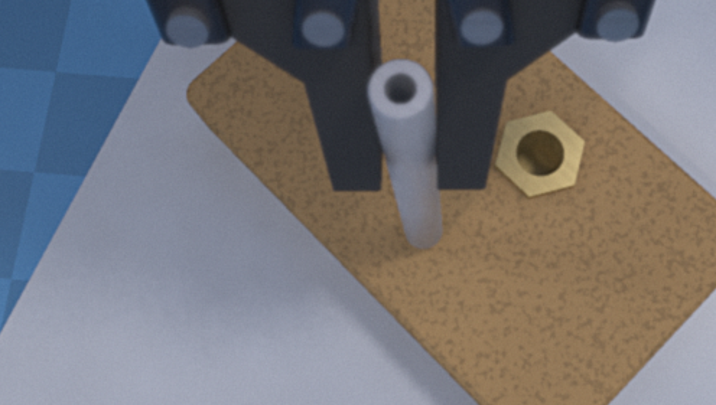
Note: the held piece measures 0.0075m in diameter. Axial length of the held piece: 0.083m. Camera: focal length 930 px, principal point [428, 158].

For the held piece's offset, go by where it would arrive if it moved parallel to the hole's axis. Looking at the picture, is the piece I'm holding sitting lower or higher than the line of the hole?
lower
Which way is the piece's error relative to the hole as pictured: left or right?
Left
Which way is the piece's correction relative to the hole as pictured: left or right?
Right
